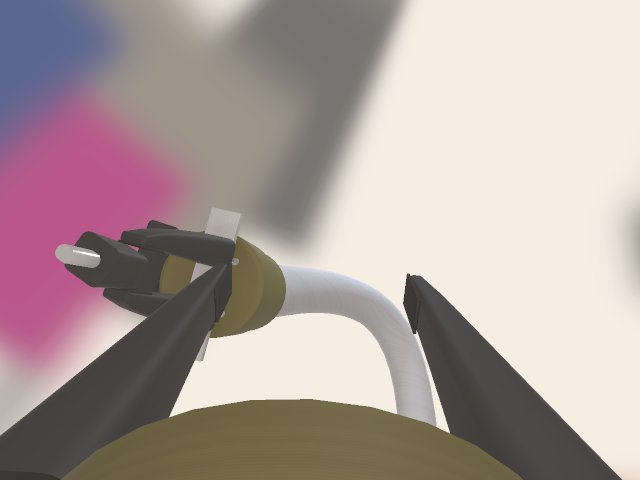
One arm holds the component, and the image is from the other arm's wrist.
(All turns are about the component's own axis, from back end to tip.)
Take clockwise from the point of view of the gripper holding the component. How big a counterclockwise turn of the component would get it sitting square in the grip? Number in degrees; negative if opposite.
-19
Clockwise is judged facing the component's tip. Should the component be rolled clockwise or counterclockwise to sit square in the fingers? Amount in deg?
Counterclockwise, 19 degrees
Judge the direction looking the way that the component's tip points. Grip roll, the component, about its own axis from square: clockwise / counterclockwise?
Counterclockwise
